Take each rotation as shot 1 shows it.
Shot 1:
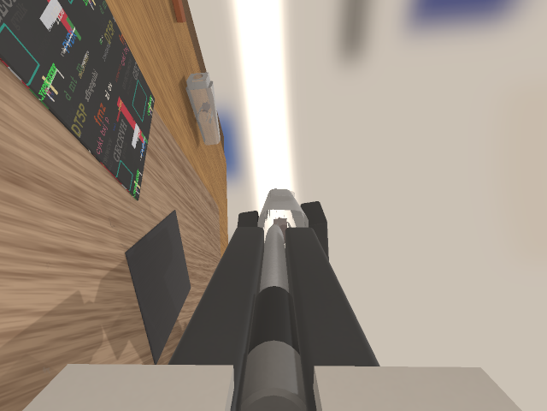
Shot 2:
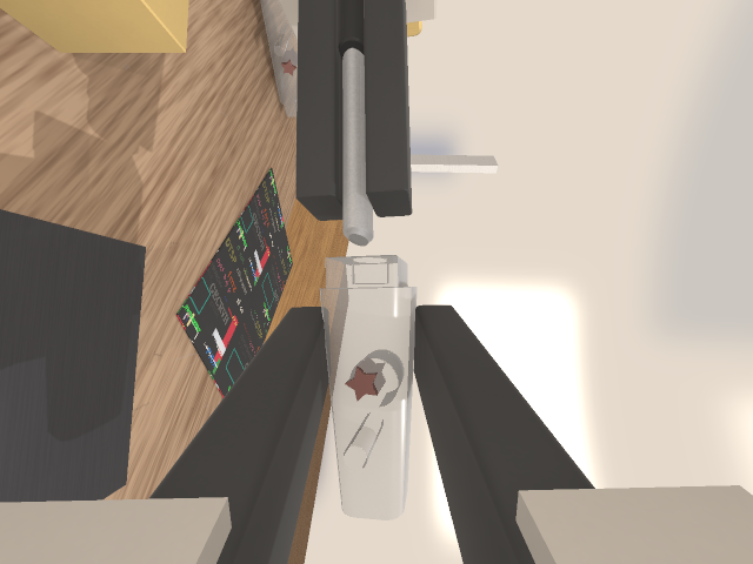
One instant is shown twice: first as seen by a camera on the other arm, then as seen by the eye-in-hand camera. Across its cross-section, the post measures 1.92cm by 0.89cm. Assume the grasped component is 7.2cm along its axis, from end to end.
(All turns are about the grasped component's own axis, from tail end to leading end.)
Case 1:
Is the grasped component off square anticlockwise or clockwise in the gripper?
clockwise
